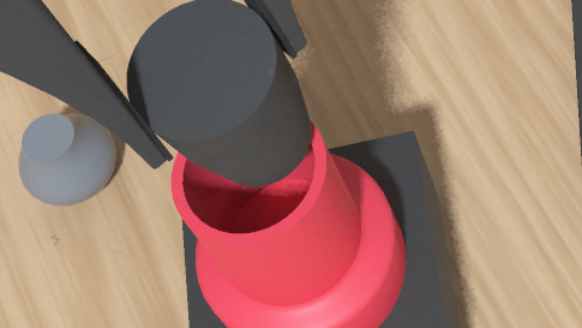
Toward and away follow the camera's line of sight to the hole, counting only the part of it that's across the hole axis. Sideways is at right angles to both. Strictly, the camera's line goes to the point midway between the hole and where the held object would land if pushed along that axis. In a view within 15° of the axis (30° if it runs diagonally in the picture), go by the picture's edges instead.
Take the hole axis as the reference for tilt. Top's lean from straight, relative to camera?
2° toward the camera.
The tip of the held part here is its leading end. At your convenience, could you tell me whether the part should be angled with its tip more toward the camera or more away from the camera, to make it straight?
Toward
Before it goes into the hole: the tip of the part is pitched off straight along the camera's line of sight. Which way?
Away from the lens
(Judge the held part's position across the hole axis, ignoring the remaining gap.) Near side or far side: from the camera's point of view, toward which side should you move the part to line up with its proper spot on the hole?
Near side
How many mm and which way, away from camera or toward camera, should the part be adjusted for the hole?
4 mm toward the camera.
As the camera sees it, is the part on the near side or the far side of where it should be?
the far side
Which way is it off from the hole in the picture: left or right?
Right
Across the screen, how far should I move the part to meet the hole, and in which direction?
7 mm to the left
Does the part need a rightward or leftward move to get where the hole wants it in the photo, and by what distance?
Leftward, 7 mm
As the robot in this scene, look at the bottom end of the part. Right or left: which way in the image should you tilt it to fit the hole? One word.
left
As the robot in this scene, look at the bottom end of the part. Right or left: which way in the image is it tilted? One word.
right
